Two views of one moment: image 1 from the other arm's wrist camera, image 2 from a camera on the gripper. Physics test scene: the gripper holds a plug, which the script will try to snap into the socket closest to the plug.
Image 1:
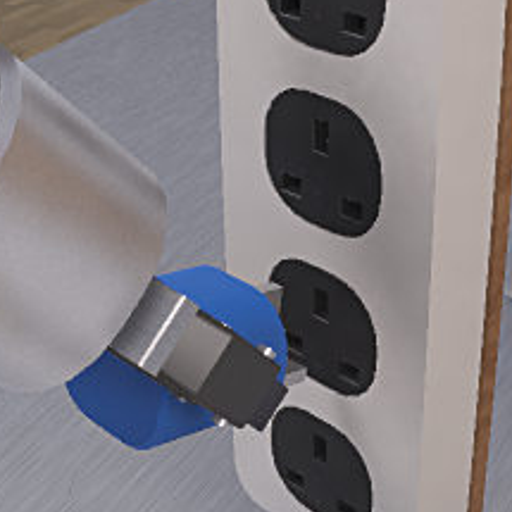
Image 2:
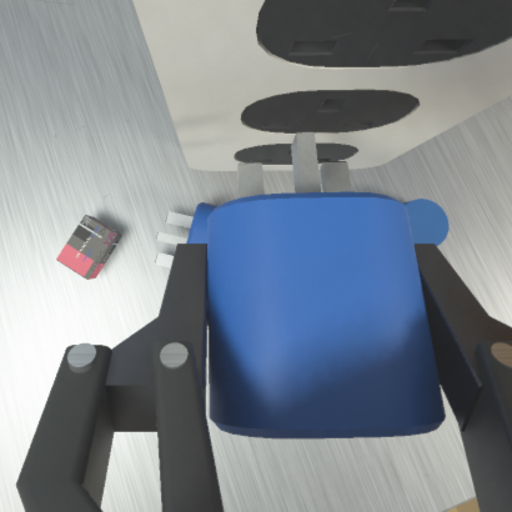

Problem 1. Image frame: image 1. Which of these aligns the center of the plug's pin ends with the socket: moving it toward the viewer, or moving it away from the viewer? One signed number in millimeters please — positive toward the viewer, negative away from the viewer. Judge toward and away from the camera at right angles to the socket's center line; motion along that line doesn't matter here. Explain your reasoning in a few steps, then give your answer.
Image 1: tip at (274, 323), socket at (319, 328)
Image 2: tip at (297, 150), socket at (325, 115)
Let g be the gap along the axis, d the offset away from image 1's camera, and s the offset downward in image 1
s ≈ -6.8 mm
In image 1 it looks 10.4 mm out along the axis: 0.8 g + 0.61 d + 0.01 s = 10.4
In image 2 it looks -7.4 mm across the axis (right is positive): -0.9 d + 0.43 s = -7.4
Solving: g = 9.3 mm, d = 5.0 mm
Answer: +5.0
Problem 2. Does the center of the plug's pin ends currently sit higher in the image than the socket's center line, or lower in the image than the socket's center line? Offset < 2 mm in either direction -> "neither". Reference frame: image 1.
higher
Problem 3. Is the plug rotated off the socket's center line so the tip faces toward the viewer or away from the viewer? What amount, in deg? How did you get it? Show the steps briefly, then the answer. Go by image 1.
Tip at (274, 323)
50 mm back along its center line: (129, 366)
If it were straight, that would be at (129, 394)
The difference has a component of 10.6 px toward the viewer
At about 1.89 px/mm, that's 10.6 / 1.89 = 5.6 mm
Its back end leans asin(5.6 / 50) = 6° that way, so its tip points away from the viewer
Answer: away, 6°
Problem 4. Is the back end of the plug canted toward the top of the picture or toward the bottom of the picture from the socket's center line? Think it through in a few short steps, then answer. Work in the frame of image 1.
Tip at (274, 323)
50 mm back along its center line: (129, 366)
If it were straight, that would be at (129, 394)
The difference has a component of 24.9 px toward the top of the picture
At about 4.02 px/mm, that's 24.9 / 4.02 = 6.2 mm
Its back end leans asin(6.2 / 50) = 7° that way, so its tip points toward the bottom of the picture
Answer: up
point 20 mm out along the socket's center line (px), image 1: (266, 355)
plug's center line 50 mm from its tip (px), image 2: (319, 381)
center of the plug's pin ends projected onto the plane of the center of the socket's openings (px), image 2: (294, 113)
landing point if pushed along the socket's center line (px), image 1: (299, 310)
